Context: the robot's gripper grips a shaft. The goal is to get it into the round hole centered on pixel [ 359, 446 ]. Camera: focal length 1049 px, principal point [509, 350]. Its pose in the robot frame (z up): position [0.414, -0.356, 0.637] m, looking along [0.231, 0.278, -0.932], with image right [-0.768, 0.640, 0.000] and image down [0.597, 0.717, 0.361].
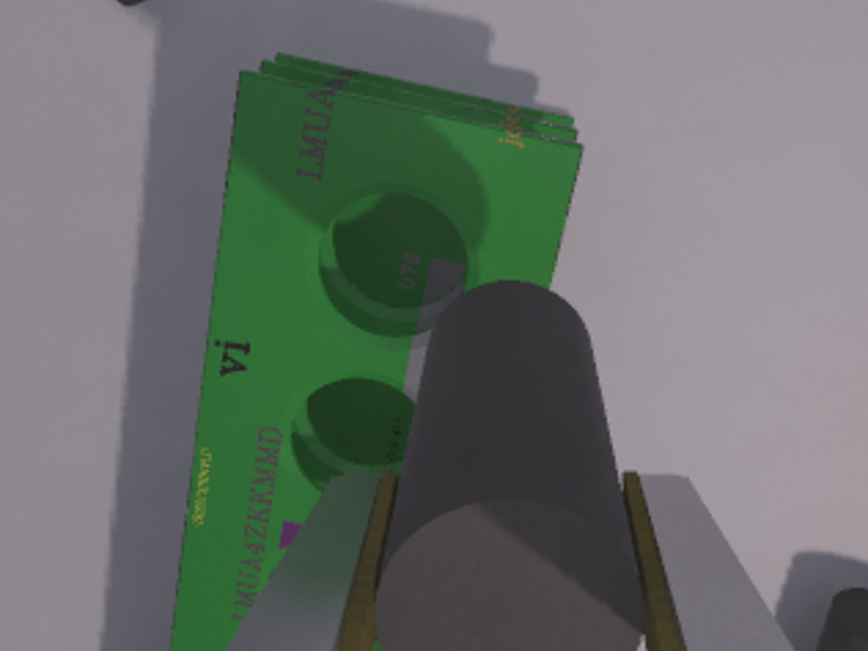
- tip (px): [509, 359]
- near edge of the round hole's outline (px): [369, 382]
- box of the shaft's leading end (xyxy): [426, 280, 592, 434]
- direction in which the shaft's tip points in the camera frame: [0.00, -0.36, 0.93]
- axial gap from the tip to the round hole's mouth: 27.8 mm
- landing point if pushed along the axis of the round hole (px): [509, 299]
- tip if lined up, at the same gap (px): [335, 526]

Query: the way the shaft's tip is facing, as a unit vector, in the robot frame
[0.00, 0.00, -1.00]

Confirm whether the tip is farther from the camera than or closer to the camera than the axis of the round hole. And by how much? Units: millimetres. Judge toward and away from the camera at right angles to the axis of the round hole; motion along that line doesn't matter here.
closer, 32.4 mm

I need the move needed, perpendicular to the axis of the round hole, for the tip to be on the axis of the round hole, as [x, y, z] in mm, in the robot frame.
[38.4, 4.2, 0.0]

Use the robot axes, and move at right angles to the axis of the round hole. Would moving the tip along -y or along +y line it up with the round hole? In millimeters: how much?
+y, 4.2 mm
